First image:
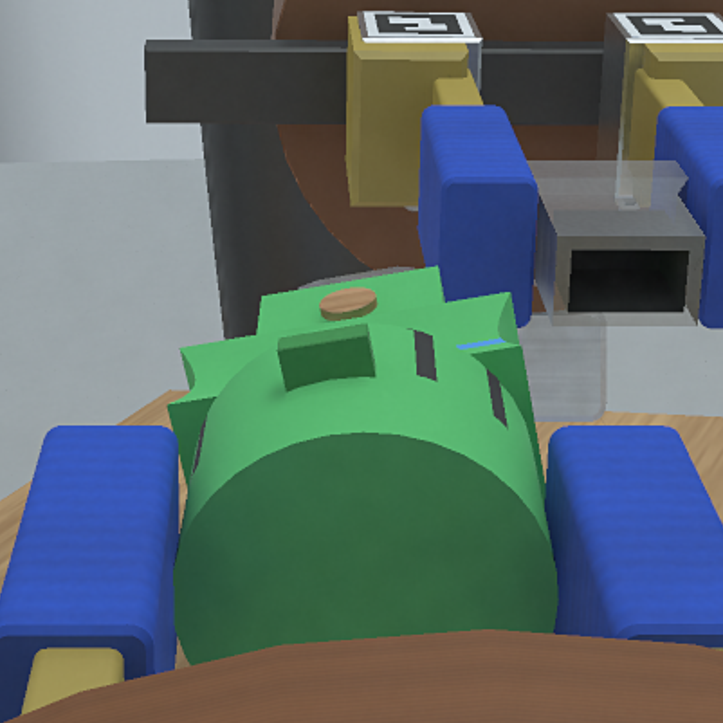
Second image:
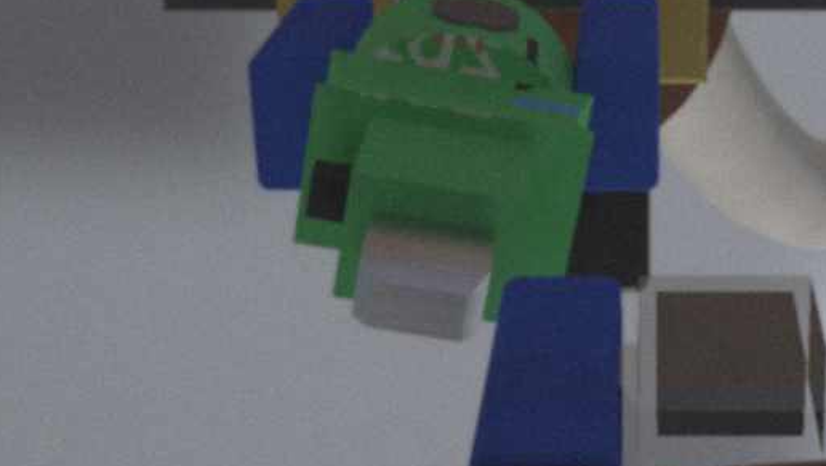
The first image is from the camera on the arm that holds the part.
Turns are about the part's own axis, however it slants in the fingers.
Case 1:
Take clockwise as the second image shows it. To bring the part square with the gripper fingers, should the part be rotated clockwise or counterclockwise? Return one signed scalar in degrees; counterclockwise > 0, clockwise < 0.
12
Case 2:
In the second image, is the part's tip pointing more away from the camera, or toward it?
toward
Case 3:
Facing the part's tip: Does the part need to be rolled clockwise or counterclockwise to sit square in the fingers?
counterclockwise
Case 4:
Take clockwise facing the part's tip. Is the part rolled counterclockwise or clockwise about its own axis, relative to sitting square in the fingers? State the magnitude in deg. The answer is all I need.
clockwise, 12 degrees
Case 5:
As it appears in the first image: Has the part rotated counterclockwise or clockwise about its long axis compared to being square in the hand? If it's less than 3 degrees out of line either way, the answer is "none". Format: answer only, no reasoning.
counterclockwise
